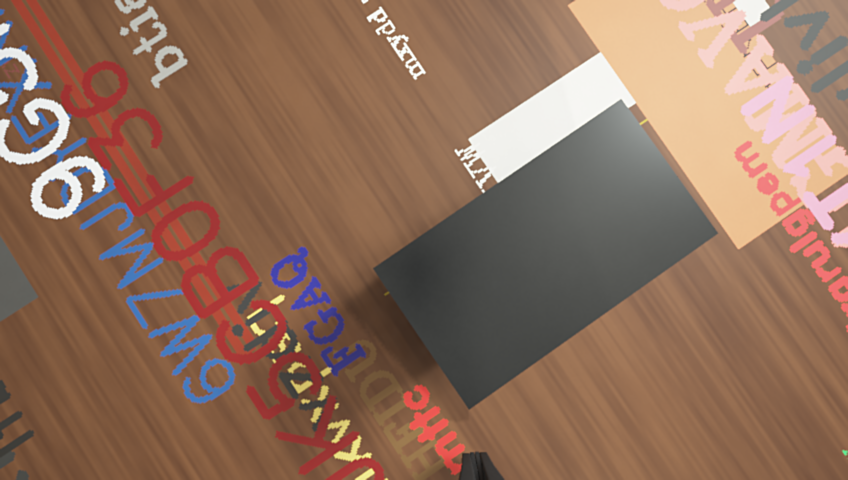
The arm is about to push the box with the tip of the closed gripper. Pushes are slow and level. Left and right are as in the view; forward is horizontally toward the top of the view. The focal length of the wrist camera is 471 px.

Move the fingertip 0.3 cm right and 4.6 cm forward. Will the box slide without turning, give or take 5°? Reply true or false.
false

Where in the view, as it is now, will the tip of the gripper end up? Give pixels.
(481, 313)

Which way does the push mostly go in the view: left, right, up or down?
up
